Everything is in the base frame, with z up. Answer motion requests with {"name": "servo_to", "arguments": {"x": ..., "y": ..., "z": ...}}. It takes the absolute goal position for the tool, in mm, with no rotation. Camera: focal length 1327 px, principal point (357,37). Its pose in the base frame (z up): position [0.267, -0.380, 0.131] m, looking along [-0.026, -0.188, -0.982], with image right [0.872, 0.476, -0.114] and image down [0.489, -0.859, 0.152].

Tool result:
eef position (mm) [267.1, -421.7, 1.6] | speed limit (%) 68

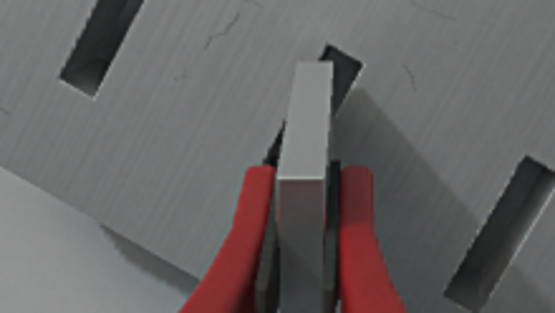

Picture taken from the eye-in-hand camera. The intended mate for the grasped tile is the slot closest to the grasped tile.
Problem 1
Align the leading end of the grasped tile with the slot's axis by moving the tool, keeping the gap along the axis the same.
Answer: {"name": "servo_to", "arguments": {"x": 265.1, "y": -421.5, "z": 1.6}}
